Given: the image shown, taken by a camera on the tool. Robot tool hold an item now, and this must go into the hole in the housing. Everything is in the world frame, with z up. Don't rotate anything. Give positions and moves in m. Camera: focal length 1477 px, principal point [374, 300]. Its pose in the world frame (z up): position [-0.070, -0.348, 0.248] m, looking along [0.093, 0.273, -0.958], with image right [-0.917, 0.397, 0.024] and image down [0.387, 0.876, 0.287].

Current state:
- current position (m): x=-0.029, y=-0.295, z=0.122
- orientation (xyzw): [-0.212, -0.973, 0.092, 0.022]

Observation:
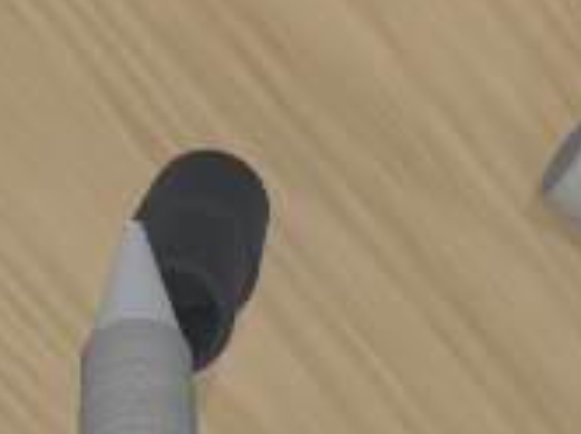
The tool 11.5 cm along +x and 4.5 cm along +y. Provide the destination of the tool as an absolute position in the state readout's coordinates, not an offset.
x=0.086, y=-0.250, z=0.122
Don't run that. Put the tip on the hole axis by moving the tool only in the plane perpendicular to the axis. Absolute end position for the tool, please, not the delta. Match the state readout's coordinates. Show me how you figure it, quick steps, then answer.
Now at x=-0.029, y=-0.295, z=0.122
Move by x=0.002, y=0.014, z=0.000
x: -0.029 + 0.002 = -0.027
y: -0.295 + 0.014 = -0.281
z: 0.122 + 0.000 = 0.122
Answer: x=-0.027, y=-0.281, z=0.122
